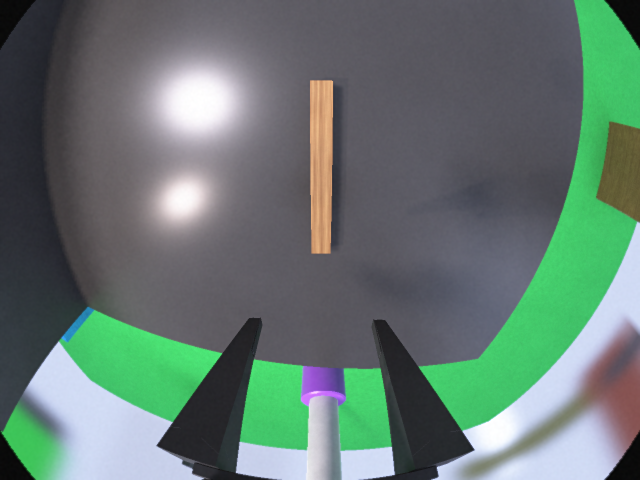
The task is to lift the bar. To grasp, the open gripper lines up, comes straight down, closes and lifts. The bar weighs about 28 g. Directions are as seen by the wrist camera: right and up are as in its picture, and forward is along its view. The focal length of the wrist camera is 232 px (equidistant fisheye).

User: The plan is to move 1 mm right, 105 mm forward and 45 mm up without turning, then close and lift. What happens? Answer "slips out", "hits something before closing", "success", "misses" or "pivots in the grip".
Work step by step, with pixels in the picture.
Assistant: Open fingertips: (286, 244) and (351, 245)
Their height above the table: 8 mm
Way in: clear.
The fingers overlap it by 6 mm from their tips.
Width at the pads: 18 mm
Once gripped, the pads press on it head-on.
Weight: about 28 g
Center of mass: (321, 170), 76 mm horizontally from the middle of where it's gripped
The pads can hold that.
Answer: success
